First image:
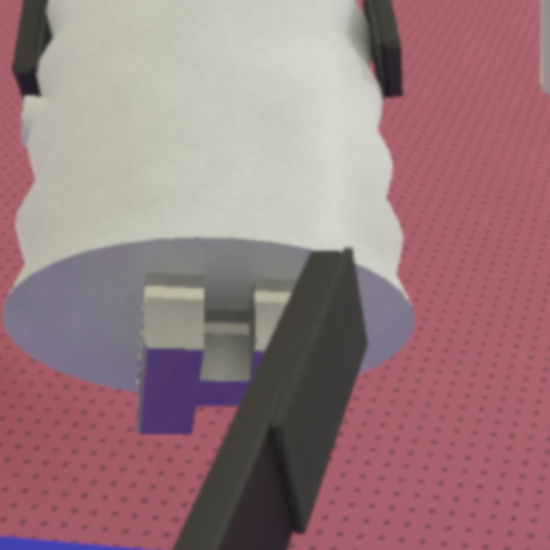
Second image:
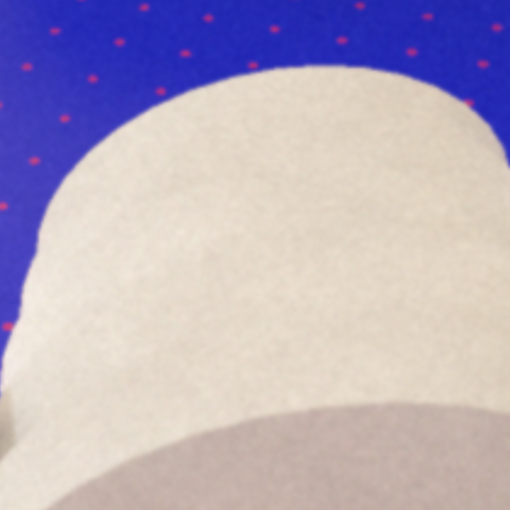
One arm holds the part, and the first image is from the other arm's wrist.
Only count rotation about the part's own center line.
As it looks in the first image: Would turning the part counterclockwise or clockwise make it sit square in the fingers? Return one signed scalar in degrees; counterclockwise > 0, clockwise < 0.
14

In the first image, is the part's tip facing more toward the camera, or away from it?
Toward

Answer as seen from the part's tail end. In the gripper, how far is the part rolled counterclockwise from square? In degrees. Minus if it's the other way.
14

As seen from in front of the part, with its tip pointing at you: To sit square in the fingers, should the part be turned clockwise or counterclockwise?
Counterclockwise
